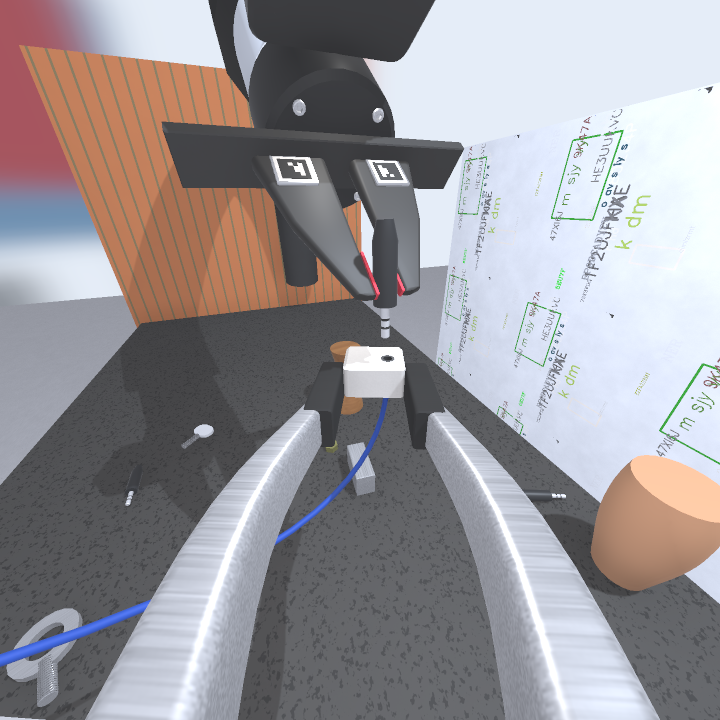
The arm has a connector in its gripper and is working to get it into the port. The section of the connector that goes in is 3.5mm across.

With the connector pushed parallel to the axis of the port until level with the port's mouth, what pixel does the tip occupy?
(384, 364)
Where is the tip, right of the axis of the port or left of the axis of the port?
Left
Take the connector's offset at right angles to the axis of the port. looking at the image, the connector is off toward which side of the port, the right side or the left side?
the left side
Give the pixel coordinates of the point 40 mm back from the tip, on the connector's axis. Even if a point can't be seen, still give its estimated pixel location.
(385, 233)
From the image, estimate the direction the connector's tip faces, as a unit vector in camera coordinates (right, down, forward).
[0.04, 0.89, 0.45]
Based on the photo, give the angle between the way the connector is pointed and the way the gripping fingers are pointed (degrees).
49.5°
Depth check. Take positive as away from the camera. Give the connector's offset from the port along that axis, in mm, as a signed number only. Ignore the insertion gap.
-5.7
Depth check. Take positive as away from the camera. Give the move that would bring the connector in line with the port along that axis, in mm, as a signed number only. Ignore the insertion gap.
+5.7
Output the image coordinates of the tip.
(385, 337)
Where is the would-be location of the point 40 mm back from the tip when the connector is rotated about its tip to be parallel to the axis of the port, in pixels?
(388, 233)
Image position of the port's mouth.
(387, 358)
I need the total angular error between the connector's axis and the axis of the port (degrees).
1.9°
